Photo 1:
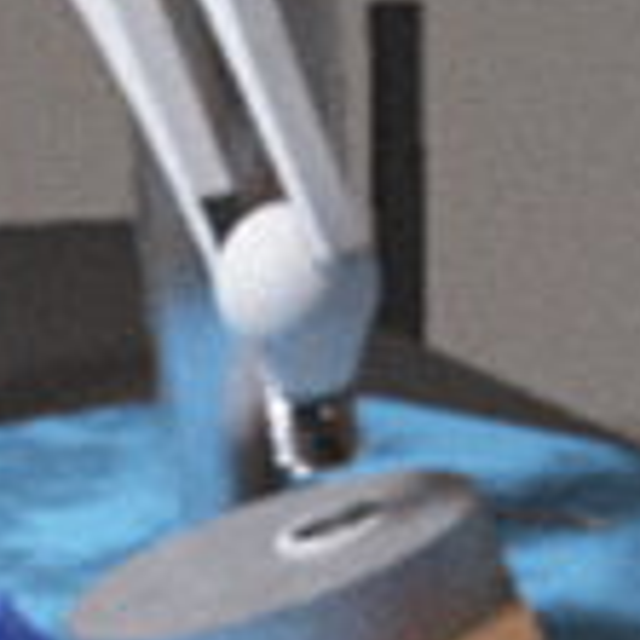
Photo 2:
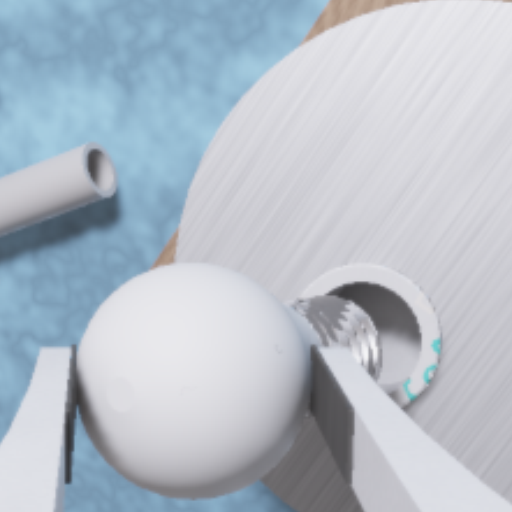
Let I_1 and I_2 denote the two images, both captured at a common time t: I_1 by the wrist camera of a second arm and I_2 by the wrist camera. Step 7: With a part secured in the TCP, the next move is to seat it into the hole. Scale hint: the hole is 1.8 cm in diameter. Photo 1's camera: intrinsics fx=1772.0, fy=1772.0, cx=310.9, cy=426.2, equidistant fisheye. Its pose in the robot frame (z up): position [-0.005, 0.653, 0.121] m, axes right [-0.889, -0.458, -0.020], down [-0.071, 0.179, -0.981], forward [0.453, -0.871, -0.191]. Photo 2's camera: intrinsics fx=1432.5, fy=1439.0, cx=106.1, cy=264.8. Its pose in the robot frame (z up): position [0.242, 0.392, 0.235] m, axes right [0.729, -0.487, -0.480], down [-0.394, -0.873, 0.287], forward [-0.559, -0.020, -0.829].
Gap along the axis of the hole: 13 mm
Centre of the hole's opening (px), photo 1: x=333, y=522
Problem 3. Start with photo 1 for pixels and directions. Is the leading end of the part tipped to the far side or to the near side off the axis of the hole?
Far side
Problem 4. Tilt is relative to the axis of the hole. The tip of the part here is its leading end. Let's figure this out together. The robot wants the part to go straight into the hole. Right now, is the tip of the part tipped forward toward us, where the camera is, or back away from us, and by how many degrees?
Back away from us, 15.7 degrees.
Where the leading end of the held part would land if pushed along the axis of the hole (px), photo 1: x=341, y=522
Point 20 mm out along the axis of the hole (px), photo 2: x=337, y=355
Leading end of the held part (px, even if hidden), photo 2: x=332, y=352
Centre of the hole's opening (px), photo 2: x=362, y=340
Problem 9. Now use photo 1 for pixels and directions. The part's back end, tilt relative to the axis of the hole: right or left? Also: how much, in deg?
9.8 deg right
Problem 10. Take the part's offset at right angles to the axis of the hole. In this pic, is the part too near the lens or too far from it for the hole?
Too near
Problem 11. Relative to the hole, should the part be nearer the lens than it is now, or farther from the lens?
Farther
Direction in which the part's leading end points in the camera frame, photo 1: [0.12, 0.89, 0.44]
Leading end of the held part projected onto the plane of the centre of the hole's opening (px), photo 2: x=349, y=343
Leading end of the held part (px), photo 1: x=319, y=457
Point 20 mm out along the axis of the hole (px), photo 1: x=301, y=425
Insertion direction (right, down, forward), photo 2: [0.34, -0.05, 0.94]
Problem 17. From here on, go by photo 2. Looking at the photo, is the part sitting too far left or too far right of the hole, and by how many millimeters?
Too far left, 2 mm
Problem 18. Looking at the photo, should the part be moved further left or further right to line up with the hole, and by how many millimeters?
Further right, 2 mm
